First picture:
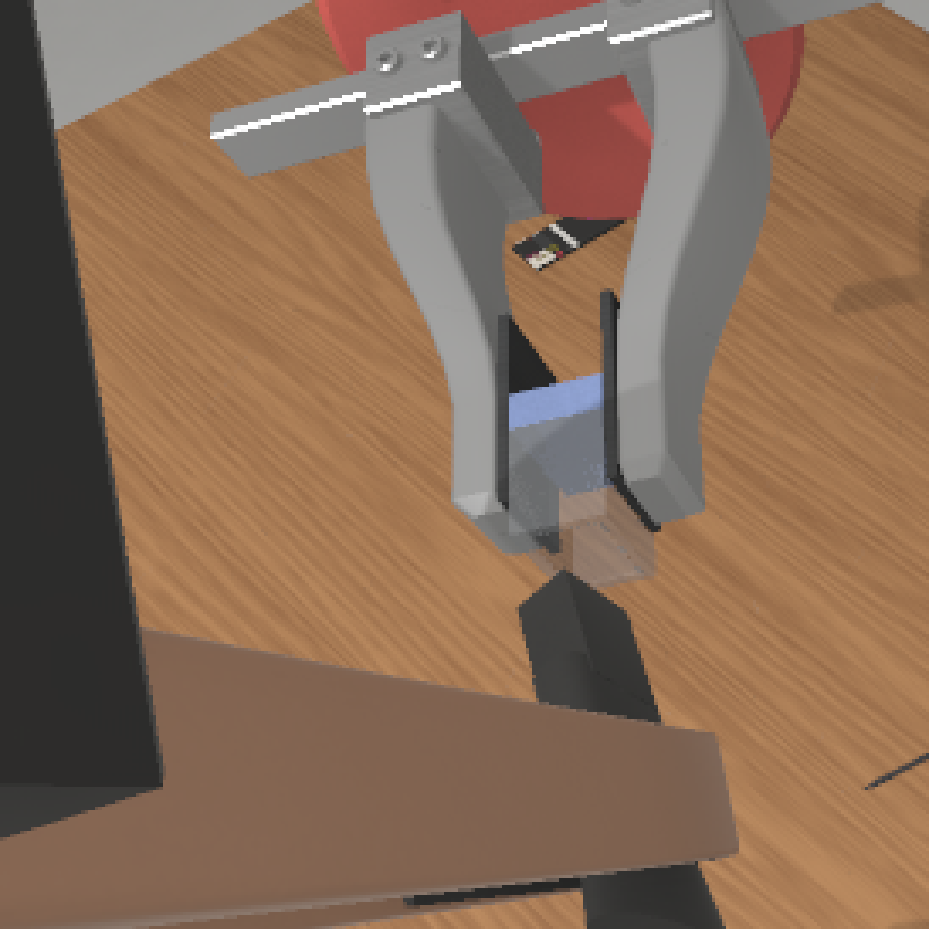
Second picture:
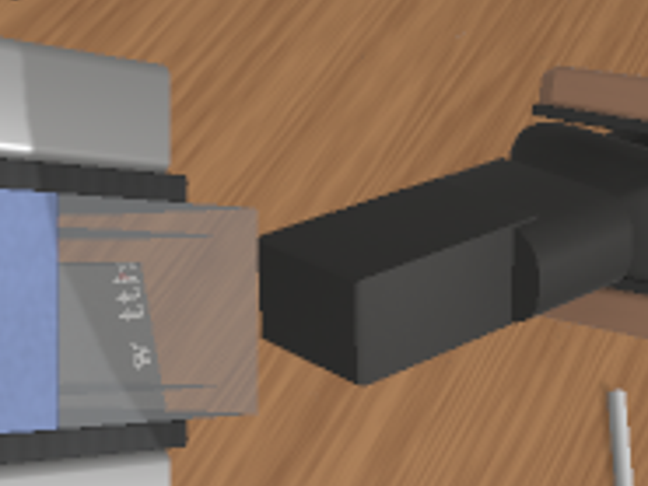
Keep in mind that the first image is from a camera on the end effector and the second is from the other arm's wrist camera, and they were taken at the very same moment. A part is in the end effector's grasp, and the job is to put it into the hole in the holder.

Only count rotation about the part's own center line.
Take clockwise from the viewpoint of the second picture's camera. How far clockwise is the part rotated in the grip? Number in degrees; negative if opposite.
7
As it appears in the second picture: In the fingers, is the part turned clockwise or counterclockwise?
Clockwise
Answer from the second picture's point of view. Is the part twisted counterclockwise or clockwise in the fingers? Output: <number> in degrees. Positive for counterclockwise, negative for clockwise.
-7
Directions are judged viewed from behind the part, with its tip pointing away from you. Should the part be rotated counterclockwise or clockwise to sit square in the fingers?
Clockwise
